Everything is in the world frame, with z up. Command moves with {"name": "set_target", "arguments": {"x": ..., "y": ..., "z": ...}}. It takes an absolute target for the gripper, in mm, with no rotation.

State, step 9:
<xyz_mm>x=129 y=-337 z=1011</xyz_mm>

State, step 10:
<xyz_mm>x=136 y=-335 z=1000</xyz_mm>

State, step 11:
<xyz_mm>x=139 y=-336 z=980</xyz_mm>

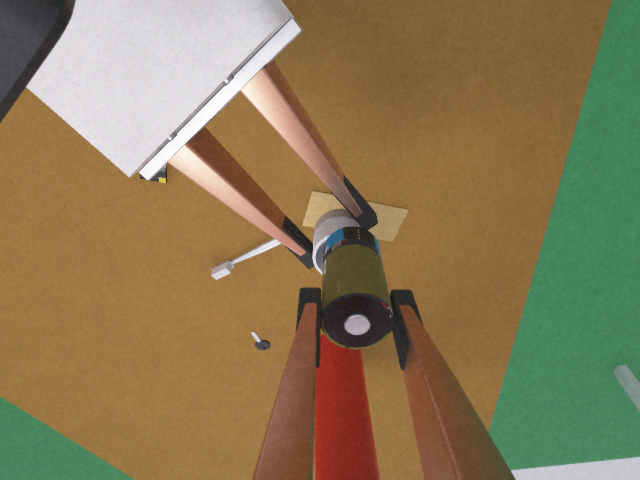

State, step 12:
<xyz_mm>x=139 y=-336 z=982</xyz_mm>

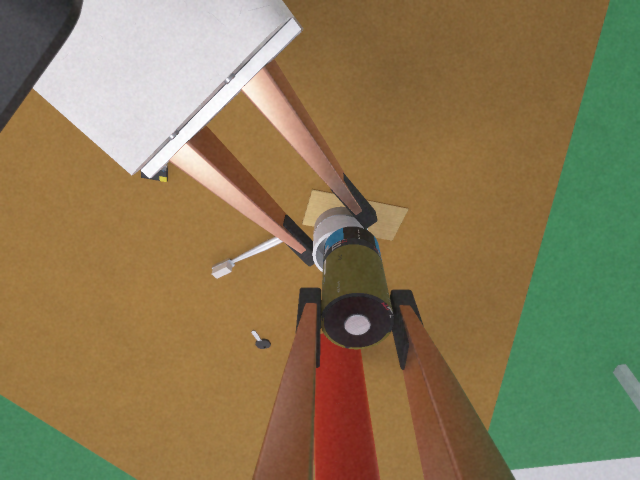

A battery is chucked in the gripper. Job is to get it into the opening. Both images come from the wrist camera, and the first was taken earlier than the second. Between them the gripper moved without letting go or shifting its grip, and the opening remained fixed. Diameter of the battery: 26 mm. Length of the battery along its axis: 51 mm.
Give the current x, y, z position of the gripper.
x=139 y=-336 z=982
